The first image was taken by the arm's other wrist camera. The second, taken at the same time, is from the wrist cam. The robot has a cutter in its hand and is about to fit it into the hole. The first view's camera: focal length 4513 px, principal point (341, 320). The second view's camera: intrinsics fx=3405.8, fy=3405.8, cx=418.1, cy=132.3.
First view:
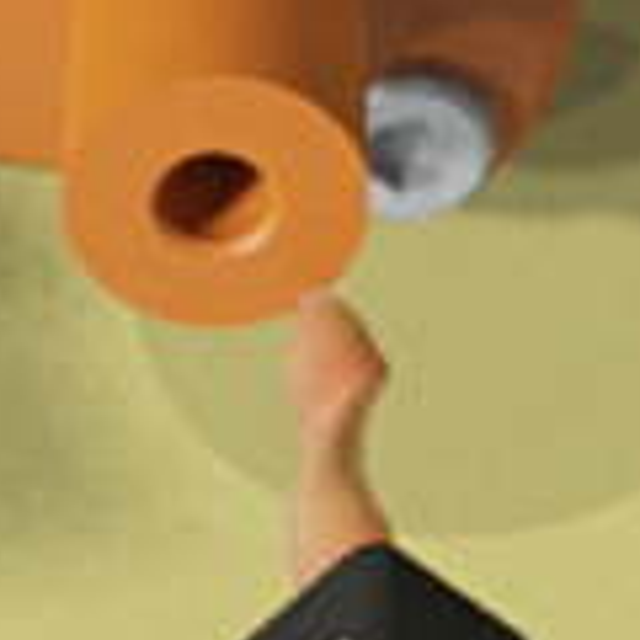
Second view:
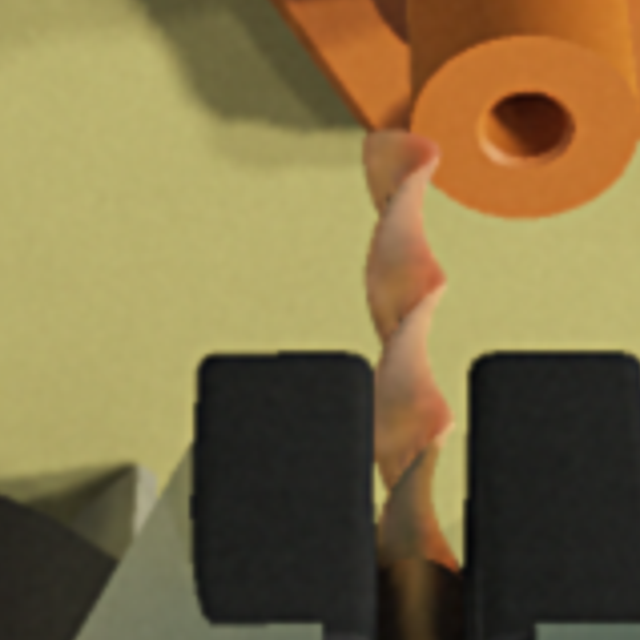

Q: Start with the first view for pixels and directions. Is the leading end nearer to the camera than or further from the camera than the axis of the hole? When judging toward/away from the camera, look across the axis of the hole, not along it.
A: further

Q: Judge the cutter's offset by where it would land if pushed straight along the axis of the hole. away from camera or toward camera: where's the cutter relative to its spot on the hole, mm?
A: away from camera, 3.9 mm

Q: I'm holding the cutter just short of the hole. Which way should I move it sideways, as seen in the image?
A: Left.

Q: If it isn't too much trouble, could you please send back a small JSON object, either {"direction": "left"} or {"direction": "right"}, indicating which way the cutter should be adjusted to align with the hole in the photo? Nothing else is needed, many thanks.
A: {"direction": "left"}

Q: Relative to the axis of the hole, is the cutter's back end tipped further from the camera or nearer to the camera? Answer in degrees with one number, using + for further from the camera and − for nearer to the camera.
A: -0.1
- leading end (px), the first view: (337, 323)
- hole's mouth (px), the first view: (216, 204)
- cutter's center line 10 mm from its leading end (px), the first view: (341, 515)
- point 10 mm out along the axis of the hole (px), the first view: (214, 391)
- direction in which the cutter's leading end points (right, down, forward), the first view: [-0.01, -0.60, 0.80]
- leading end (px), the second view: (401, 145)
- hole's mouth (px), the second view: (525, 129)
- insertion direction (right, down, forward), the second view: [-0.02, -0.60, 0.80]
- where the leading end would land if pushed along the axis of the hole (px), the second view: (400, 126)
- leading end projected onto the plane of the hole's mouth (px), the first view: (336, 298)

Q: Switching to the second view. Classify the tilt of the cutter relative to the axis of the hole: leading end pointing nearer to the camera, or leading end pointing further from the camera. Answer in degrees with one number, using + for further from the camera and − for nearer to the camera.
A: 0.0
